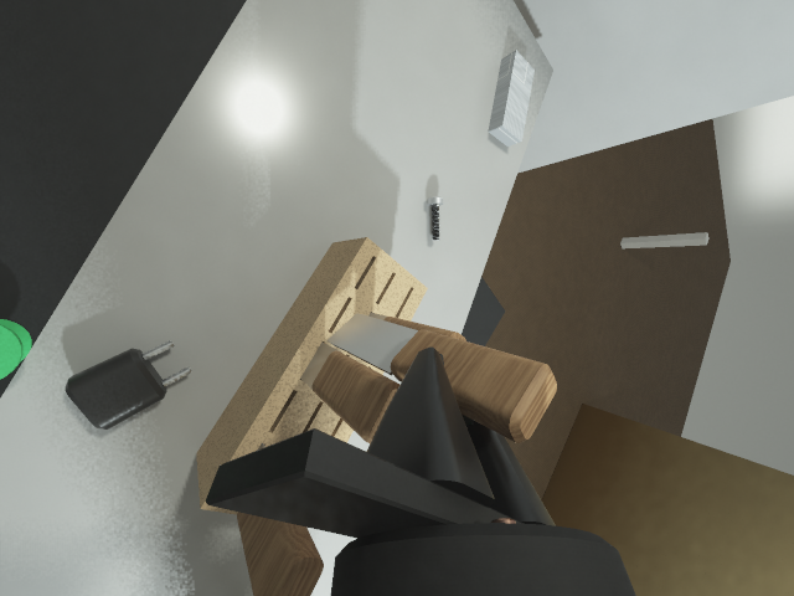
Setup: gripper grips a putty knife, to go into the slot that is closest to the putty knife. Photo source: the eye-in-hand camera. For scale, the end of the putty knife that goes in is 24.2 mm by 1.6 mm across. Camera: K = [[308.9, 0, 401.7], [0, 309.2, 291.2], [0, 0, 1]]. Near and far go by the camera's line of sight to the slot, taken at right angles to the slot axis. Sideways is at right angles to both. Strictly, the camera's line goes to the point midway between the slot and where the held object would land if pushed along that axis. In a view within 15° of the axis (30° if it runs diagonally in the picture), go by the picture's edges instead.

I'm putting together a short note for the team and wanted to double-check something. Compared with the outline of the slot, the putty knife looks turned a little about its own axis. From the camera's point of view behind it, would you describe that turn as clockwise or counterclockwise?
Clockwise

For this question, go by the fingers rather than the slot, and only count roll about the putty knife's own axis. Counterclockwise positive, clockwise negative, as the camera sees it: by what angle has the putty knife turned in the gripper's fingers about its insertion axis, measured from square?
-15°

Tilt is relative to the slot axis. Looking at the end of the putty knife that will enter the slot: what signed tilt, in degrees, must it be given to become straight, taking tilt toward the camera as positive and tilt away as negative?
-3°

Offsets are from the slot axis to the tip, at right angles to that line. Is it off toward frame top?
No
